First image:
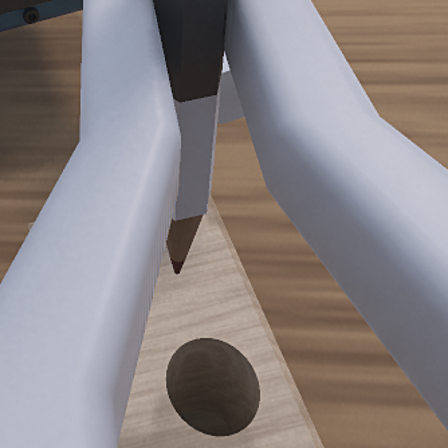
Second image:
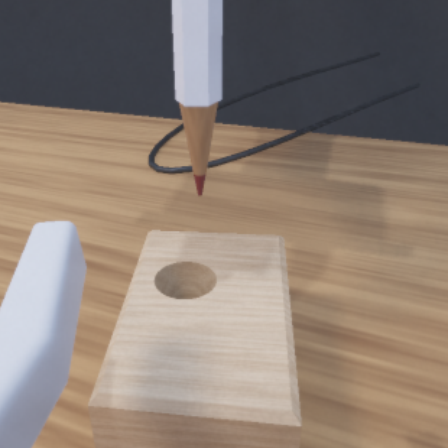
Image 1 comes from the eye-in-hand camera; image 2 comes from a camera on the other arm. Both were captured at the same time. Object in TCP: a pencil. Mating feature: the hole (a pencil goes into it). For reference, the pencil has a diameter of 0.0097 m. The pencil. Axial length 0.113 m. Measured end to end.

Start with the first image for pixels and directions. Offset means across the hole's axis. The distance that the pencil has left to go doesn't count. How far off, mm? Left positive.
8.0 mm

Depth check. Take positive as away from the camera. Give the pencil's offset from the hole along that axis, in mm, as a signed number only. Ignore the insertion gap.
+4.4

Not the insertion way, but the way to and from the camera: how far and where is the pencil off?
4.4 mm too far from the camera

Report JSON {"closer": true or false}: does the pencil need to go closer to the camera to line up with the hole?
{"closer": true}
